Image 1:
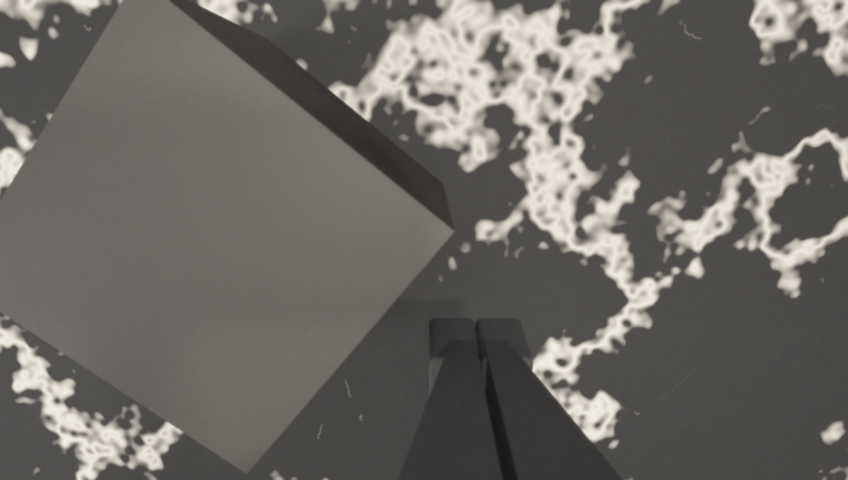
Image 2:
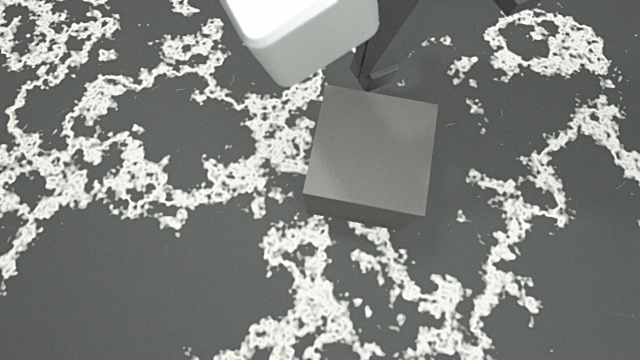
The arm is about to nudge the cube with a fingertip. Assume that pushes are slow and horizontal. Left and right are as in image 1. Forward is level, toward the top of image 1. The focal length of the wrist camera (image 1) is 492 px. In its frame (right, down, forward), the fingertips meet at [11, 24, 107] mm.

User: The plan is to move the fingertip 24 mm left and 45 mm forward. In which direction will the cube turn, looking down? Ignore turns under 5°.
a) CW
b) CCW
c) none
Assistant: b

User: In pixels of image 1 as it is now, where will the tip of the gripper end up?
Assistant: [357, 141]

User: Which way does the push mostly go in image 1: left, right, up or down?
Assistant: up

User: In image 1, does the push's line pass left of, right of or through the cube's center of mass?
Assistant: Right of it

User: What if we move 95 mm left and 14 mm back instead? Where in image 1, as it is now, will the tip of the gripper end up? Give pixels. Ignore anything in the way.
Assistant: [50, 409]

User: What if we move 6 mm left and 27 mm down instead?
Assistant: [443, 306]
